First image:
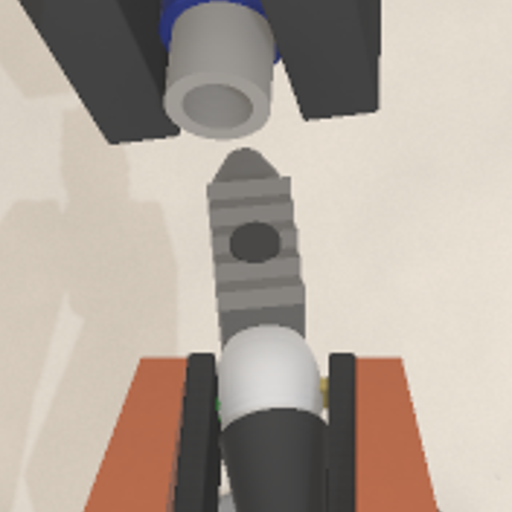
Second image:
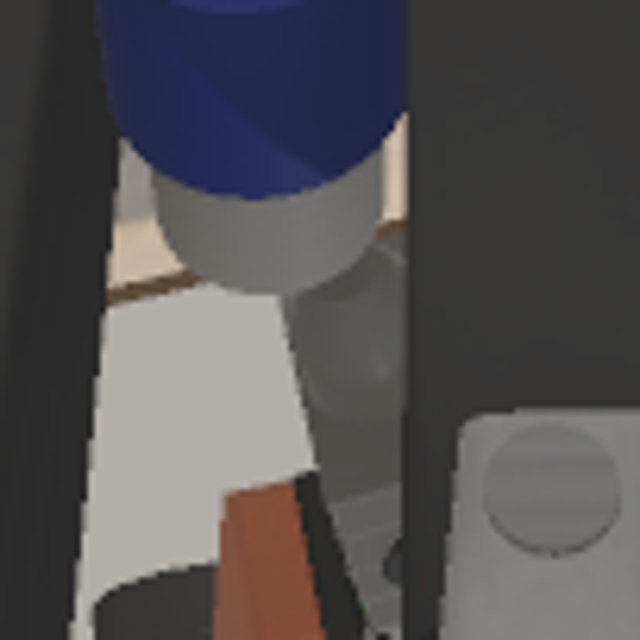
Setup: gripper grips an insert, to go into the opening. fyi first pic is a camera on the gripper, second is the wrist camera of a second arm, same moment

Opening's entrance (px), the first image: (217, 106)
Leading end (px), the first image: (243, 160)
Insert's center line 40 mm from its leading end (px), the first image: (281, 498)
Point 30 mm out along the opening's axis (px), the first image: (195, 347)
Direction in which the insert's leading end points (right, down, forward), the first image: [-0.12, -0.81, 0.57]
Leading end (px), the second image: (341, 267)
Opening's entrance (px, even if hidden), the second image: (270, 194)
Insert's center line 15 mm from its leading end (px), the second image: (391, 423)
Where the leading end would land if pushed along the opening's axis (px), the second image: (336, 185)
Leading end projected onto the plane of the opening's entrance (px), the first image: (248, 106)

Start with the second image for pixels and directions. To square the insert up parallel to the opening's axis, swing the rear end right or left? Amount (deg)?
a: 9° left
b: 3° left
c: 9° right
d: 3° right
a

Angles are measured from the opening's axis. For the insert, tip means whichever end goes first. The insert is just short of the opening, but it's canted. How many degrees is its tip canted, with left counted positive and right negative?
+9°

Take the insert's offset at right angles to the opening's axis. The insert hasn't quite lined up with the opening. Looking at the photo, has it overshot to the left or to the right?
It has overshot to the right.

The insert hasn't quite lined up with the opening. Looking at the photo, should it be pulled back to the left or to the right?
It should be pulled back to the left.

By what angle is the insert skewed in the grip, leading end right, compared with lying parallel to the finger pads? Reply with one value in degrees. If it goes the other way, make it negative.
-7

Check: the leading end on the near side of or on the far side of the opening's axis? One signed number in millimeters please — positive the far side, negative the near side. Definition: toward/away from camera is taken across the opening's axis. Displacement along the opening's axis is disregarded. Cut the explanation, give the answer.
0.2

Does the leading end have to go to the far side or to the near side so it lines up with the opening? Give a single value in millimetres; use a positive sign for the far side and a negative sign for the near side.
-0.2
